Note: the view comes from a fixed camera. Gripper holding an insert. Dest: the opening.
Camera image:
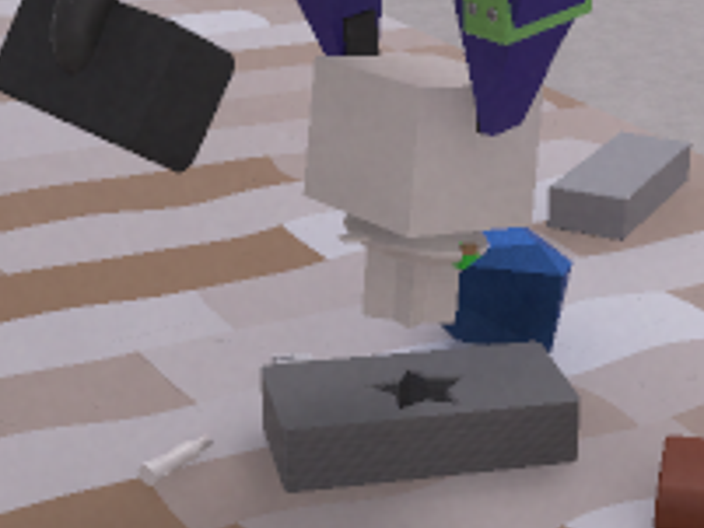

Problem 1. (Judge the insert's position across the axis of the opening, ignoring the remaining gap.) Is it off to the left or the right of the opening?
left
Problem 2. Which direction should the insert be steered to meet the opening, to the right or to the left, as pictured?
It should be steered to the right.
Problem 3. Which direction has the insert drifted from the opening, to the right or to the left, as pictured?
It has drifted to the left.
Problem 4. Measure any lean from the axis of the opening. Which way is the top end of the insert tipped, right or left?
It's tipped right.
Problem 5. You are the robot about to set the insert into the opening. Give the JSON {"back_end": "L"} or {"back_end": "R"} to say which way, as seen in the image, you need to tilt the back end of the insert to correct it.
{"back_end": "L"}
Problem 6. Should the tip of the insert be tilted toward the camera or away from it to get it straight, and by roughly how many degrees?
Away from the camera, 7°
